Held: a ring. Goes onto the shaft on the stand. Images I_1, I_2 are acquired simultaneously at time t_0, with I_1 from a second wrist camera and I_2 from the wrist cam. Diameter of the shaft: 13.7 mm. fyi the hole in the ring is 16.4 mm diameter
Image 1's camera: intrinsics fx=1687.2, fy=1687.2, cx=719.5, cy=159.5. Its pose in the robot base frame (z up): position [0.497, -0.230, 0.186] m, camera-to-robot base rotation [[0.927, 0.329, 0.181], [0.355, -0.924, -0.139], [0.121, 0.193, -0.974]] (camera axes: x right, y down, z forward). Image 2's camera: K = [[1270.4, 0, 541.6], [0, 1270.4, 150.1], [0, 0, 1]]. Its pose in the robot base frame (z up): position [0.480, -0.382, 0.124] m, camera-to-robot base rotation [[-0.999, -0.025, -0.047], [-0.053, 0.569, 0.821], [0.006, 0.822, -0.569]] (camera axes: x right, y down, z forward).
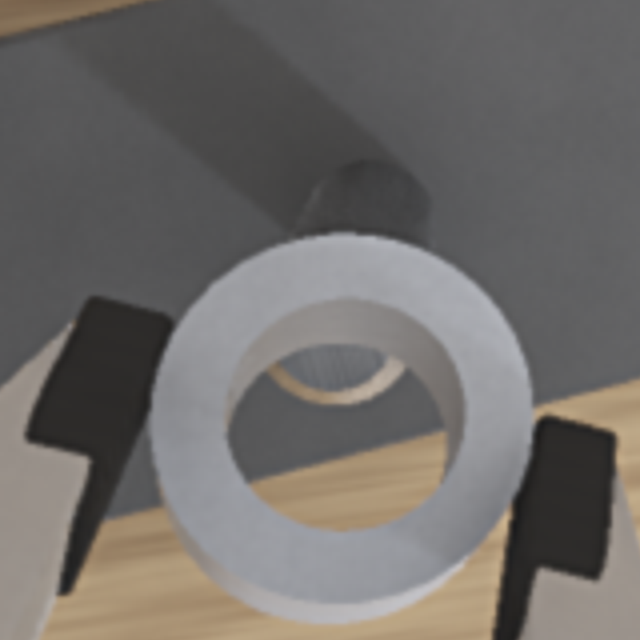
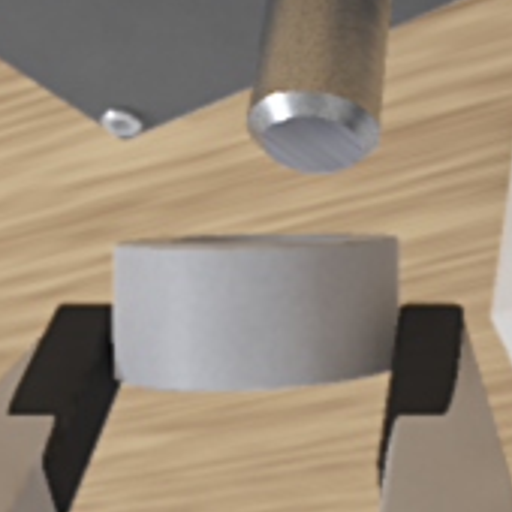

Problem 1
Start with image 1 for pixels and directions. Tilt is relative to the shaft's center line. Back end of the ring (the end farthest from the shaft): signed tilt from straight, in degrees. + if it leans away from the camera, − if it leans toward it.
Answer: -33°

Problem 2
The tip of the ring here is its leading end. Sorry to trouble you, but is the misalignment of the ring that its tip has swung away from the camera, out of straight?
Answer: Yes

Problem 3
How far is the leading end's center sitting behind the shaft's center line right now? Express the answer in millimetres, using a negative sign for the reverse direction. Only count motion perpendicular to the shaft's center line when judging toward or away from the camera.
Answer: 4

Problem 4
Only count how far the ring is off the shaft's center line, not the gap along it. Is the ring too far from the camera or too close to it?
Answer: Too far from the camera, by 4 mm.

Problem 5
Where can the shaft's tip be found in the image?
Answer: (333, 333)

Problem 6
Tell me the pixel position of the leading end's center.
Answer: (337, 447)

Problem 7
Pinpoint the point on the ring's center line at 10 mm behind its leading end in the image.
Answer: (345, 418)

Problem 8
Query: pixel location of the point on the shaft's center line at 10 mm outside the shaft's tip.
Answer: (319, 371)

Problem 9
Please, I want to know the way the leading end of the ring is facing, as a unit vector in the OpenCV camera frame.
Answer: [-0.26, 0.36, 0.90]

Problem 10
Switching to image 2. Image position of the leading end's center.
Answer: (259, 238)

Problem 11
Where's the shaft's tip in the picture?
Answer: (311, 144)

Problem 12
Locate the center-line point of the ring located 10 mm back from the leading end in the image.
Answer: (260, 345)

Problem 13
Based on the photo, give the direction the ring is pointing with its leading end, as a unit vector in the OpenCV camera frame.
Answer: [-0.01, -1.00, 0.02]

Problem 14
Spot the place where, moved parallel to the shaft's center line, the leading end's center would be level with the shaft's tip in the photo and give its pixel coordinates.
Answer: (275, 120)

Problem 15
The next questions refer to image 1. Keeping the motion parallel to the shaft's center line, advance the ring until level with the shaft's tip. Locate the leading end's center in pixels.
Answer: (353, 389)
